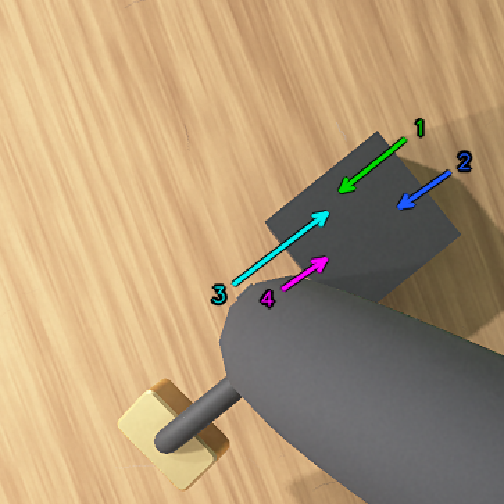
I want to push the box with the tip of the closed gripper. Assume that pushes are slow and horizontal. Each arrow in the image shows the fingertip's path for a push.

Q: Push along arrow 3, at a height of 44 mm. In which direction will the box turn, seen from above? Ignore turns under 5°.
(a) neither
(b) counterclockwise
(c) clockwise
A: c
